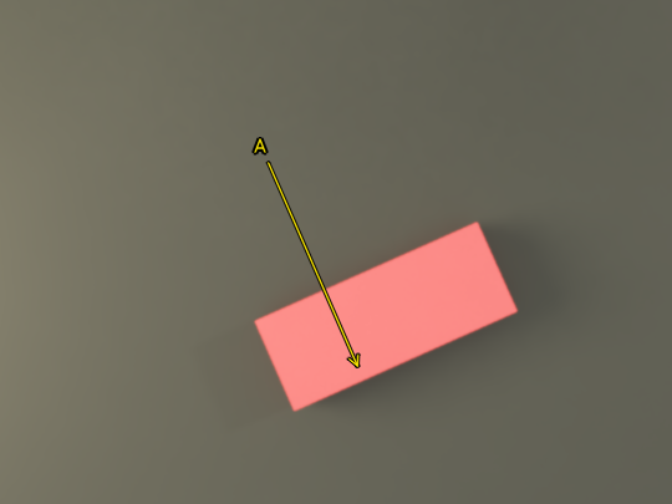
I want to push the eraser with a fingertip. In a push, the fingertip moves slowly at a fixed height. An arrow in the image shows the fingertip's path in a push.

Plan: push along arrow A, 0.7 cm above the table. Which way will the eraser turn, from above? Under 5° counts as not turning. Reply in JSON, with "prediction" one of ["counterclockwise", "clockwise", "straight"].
{"prediction": "counterclockwise"}
